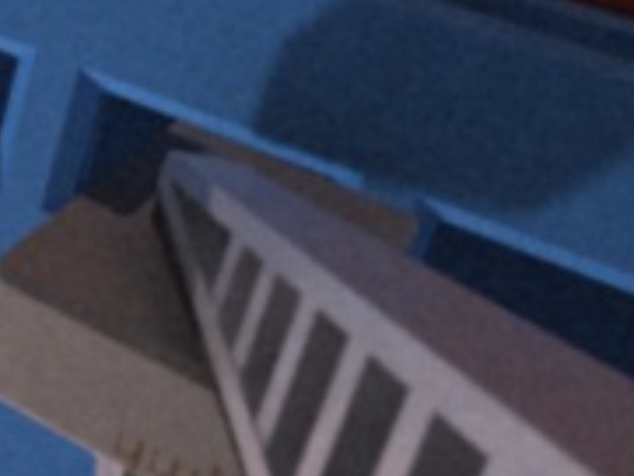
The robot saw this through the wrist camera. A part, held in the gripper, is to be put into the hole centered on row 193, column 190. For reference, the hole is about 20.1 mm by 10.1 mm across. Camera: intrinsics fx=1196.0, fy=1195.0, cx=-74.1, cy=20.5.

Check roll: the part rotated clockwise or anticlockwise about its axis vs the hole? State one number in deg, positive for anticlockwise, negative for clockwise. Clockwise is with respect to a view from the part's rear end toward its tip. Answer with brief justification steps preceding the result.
Across its tip, its midline runs from (178, 166) to (392, 259)
Matched to the hole, that would run from (178, 166) to (392, 259)
So it's rolled about 0°
Final answer: 0
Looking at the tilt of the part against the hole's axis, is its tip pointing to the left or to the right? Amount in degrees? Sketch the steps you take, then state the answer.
Tip at (281, 211)
30 mm back along its center line: (126, 392)
If it were straight, that would be at (166, 397)
The difference has a component of 41.5 px to the left
At about 18.05 px/mm, that's 41.5 / 18.05 = 2.3 mm
Its rear end leans asin(2.3 / 30) = 4° that way, so its tip points to the right
Final answer: 4 degrees right
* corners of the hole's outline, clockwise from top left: (94, 94), (331, 186), (291, 296), (65, 199)
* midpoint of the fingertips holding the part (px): (165, 281)
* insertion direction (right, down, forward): [0.47, -0.20, 0.86]
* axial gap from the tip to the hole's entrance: 3.5 mm
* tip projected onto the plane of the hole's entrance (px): (290, 196)
